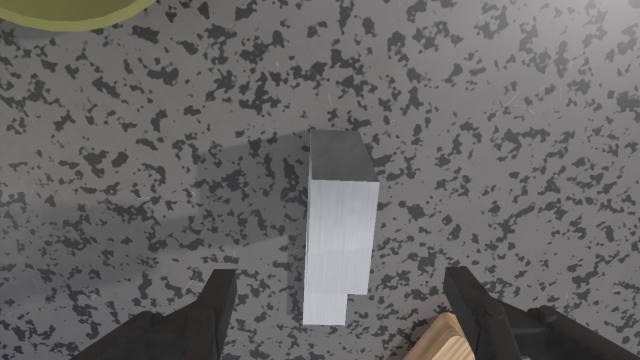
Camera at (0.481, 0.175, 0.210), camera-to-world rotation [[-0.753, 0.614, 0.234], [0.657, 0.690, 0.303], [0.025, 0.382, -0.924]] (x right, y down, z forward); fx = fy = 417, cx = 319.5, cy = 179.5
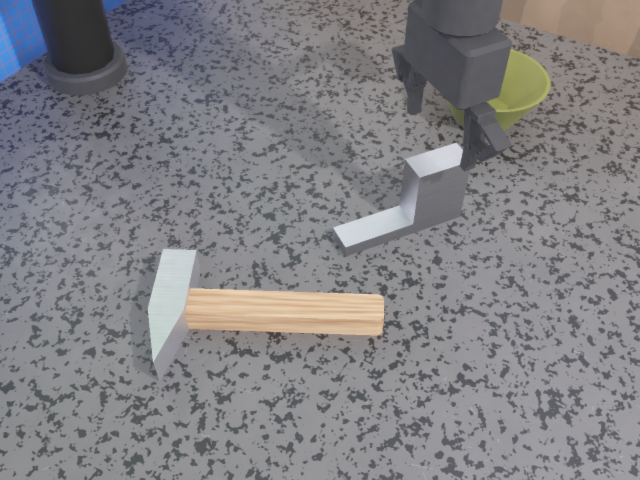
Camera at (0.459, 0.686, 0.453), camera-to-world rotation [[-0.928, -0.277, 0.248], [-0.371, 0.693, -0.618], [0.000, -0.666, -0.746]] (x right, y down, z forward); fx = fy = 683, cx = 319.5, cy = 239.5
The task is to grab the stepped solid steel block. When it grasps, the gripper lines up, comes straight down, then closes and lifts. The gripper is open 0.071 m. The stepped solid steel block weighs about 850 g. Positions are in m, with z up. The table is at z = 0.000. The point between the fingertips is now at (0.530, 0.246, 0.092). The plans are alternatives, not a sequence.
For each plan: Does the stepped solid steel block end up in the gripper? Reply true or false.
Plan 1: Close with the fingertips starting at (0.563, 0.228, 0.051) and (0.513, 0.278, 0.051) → true
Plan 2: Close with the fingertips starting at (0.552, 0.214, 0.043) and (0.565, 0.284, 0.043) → false
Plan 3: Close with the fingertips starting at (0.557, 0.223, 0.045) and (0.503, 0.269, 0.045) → true
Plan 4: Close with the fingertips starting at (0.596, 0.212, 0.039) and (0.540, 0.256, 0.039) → false
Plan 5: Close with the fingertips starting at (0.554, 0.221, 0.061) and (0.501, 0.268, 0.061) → true
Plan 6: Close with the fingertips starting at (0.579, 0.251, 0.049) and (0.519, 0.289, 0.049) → false
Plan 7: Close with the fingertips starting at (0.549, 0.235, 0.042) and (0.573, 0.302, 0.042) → false
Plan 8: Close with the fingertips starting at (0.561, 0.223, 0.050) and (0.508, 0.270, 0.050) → true
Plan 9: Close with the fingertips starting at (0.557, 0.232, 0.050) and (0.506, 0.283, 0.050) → true
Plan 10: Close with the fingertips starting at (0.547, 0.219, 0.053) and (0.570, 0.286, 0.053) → false
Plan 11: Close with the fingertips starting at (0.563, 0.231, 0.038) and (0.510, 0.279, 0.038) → true
